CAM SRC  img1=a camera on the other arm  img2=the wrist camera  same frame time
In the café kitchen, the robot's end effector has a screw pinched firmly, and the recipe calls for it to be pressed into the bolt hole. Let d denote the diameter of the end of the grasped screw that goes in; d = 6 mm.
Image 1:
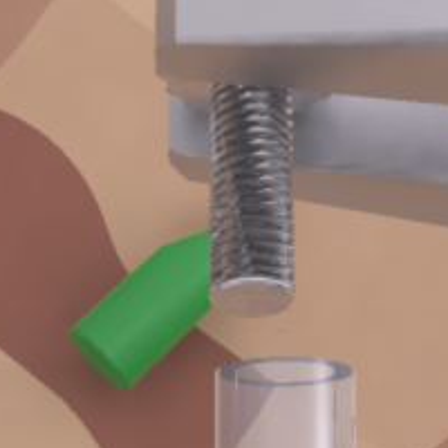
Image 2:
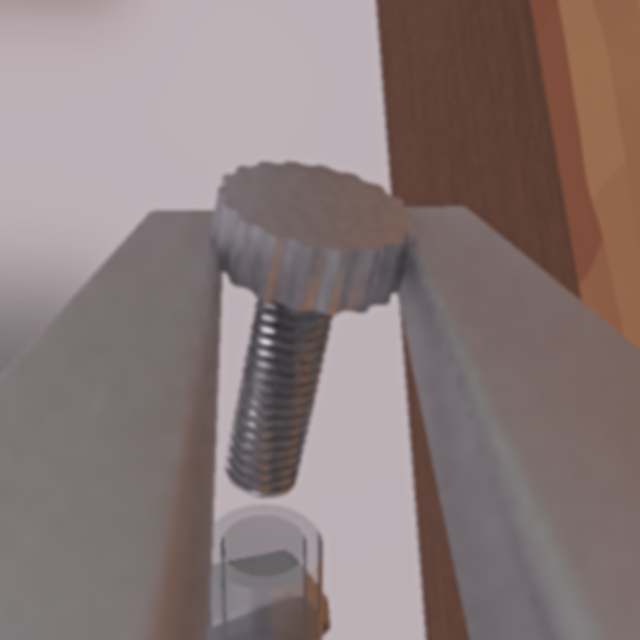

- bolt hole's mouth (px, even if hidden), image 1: (284, 372)
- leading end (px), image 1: (252, 300)
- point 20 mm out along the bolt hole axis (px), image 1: (282, 95)
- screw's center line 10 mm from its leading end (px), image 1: (251, 173)
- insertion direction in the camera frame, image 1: [0.00, 0.98, -0.20]
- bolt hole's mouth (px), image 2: (263, 544)
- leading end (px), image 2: (260, 474)
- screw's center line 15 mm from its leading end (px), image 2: (294, 310)
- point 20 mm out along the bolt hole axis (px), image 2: (260, 322)
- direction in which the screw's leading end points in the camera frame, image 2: [-0.16, 0.93, 0.33]
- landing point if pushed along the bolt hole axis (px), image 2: (261, 525)
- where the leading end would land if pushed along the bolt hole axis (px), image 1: (252, 371)

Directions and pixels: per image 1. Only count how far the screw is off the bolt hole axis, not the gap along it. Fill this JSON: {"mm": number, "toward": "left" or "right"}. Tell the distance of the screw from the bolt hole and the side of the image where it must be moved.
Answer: {"mm": 2, "toward": "right"}

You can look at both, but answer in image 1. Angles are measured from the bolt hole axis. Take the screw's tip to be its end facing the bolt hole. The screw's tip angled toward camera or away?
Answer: toward

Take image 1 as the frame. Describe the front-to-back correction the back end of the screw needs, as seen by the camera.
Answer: Leaning toward the camera

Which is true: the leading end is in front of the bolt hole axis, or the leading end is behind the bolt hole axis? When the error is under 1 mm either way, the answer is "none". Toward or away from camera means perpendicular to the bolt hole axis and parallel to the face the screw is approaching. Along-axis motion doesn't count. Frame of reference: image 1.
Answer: none

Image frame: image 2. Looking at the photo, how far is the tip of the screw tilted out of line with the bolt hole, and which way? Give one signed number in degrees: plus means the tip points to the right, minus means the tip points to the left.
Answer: -10°

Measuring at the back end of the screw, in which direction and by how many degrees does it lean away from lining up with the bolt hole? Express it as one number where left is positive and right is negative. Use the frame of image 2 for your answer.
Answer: -10°
